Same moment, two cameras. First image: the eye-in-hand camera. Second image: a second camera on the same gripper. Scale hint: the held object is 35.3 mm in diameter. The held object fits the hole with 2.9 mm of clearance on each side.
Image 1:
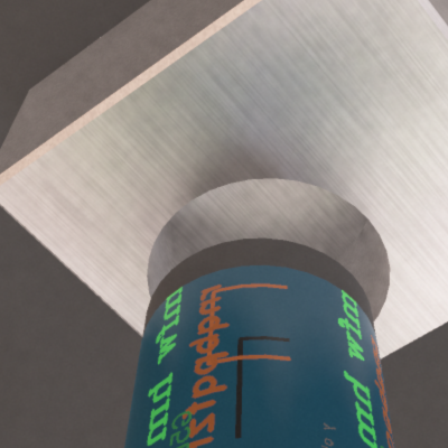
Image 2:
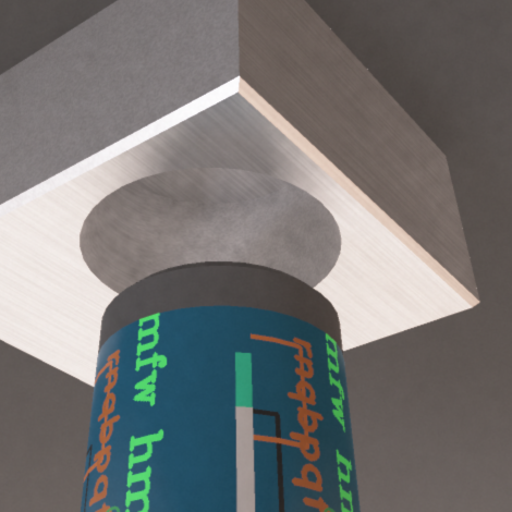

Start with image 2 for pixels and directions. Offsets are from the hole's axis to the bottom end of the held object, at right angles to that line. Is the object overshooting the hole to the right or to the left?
right
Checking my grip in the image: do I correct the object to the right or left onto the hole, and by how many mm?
Left, 2 mm
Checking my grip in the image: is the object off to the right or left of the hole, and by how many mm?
Right, 2 mm
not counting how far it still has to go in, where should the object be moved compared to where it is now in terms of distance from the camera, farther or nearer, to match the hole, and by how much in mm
nearer, 2 mm
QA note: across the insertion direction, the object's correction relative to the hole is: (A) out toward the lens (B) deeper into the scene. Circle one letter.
A
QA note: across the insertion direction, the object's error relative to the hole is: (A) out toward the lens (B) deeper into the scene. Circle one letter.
B
